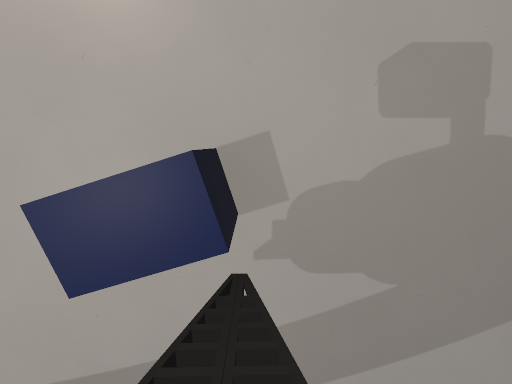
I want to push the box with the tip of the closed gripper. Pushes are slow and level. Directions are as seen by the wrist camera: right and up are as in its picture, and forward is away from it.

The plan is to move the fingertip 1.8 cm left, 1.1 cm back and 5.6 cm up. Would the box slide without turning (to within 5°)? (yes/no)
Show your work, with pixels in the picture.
The push goes from (239, 278) to (200, 171).
In the picture, it goes mostly up.
The center of mass is at (155, 210). Projected to the push's height, it's at (159, 207).
The push's line passes right of the center of mass.
Pushing up, right of the center of mass, turns it counterclockwise.
Answer: no
